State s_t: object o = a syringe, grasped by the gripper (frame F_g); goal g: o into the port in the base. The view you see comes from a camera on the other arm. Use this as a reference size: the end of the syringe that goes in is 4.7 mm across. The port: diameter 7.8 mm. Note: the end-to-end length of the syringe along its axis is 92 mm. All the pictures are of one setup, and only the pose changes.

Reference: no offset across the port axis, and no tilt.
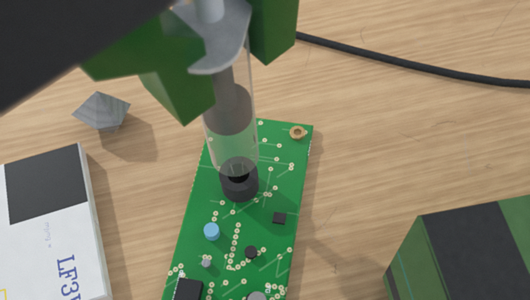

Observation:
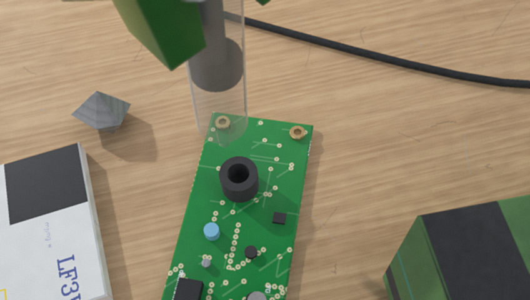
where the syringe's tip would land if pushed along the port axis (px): (229, 165)

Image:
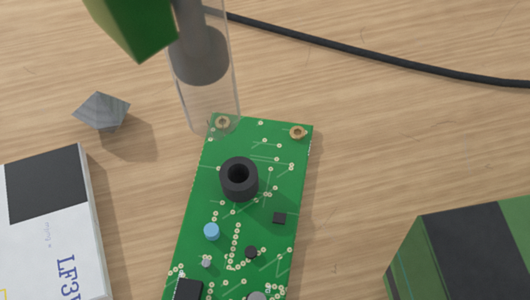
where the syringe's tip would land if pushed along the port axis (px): (226, 172)

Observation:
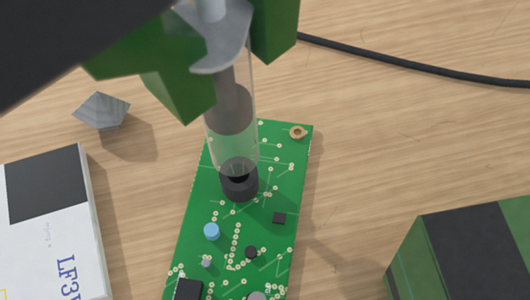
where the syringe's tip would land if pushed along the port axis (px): (238, 173)
